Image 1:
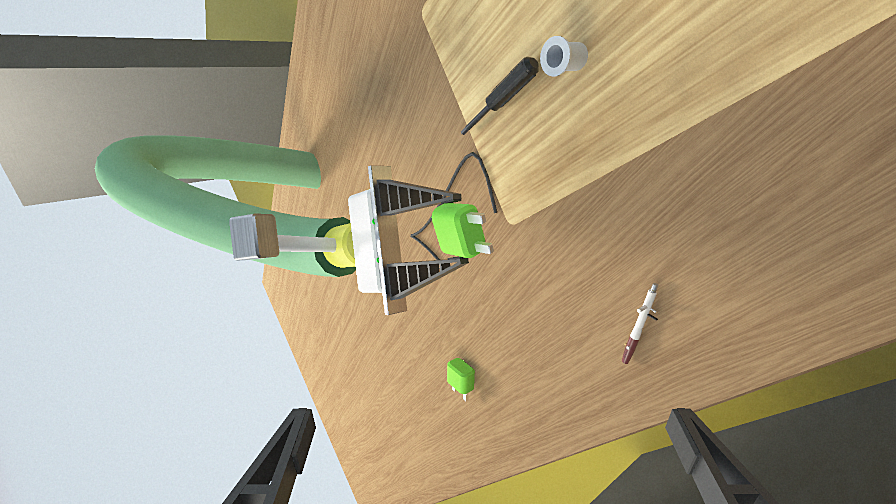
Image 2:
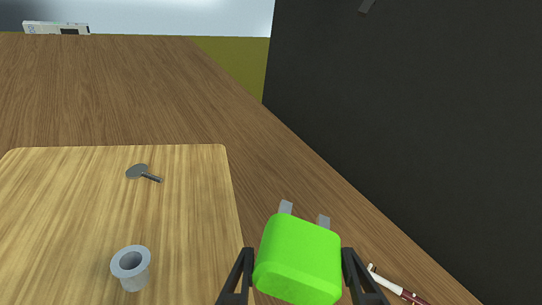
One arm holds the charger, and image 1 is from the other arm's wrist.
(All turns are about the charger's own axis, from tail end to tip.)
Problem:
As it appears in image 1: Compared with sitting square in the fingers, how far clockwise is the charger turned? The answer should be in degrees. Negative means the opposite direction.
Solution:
-19.4
